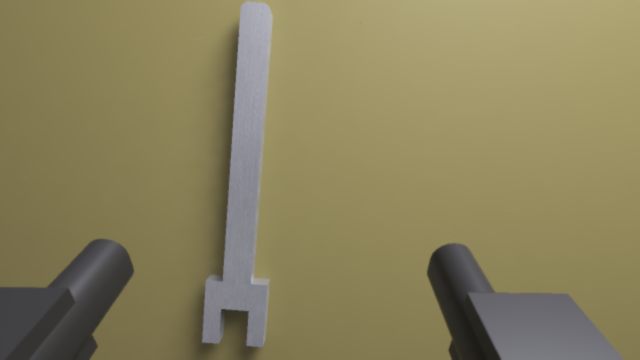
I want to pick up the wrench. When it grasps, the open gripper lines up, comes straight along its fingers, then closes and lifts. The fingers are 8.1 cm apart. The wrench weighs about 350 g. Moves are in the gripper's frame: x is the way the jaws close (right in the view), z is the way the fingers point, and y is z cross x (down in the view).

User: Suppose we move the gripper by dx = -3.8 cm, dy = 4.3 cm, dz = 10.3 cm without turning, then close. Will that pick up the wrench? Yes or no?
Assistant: Yes

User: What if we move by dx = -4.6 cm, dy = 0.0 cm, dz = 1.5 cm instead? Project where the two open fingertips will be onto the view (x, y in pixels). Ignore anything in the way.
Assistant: [10, 224] and [269, 227]

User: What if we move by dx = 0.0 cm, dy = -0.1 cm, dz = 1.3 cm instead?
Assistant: [153, 226] and [416, 229]

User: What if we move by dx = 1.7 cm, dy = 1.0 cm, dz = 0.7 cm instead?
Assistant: [207, 268] and [468, 271]

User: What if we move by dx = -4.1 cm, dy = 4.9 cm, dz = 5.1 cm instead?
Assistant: [128, 260] and [295, 262]

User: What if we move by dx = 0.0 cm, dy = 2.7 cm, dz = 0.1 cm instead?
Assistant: [157, 319] and [411, 322]

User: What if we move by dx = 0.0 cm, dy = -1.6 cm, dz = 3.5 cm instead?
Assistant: [172, 153] and [406, 156]

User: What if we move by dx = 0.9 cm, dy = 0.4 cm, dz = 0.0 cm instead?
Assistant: [168, 270] and [457, 273]
